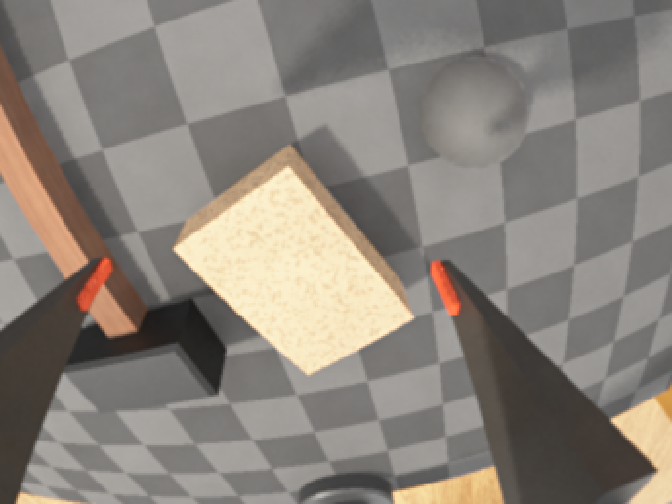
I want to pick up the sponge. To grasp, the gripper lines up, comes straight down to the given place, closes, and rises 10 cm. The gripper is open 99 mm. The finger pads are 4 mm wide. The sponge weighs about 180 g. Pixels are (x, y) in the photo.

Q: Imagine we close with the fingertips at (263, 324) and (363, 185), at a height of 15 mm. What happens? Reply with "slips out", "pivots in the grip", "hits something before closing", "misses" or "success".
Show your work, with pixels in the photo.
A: Way in: clear.
The fingers overlap it by 15 mm from their tips.
Width at the pads: 75 mm
Once gripped, the pads press on it about 20° from head-on.
Weight: about 180 g
Center of mass: (299, 270), 1 mm horizontally from the middle of where it's gripped
The pads can hold that.
Answer: success
